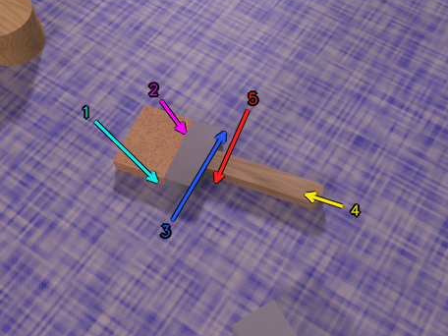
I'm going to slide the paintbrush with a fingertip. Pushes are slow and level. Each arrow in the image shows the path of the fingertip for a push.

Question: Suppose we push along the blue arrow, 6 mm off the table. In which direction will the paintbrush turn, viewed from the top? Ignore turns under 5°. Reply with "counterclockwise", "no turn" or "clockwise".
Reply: counterclockwise
